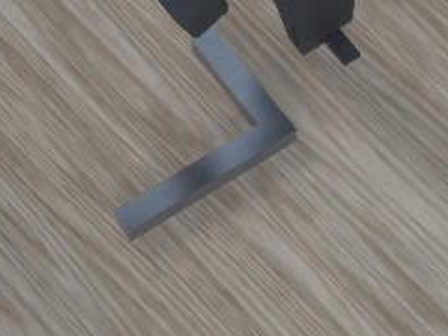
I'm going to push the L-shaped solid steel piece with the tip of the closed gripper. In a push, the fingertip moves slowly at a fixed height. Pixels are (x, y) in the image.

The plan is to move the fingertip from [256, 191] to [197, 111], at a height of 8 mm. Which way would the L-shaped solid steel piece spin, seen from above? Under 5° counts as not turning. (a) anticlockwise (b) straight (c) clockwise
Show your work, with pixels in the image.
In the image, it goes mostly up.
The center of mass is at [217, 138].
The push's line passes through the center of mass.
Pushing up, through the center of mass, slides it with almost no turn.
Answer: b
